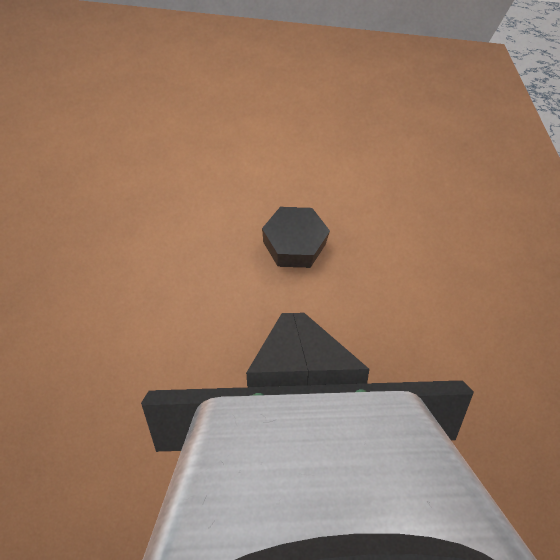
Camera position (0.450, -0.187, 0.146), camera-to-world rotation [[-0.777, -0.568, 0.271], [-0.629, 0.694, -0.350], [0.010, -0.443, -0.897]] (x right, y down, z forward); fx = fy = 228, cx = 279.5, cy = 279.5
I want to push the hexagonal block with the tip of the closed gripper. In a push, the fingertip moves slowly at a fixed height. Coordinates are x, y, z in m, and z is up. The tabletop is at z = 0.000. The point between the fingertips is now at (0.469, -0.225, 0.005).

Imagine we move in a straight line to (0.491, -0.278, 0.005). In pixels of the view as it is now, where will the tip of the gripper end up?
(313, 247)

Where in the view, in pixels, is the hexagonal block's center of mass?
(295, 236)

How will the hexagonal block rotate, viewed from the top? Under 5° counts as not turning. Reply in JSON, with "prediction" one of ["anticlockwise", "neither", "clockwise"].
{"prediction": "anticlockwise"}

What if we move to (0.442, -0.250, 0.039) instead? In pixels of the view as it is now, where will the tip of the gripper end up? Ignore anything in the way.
(370, 295)
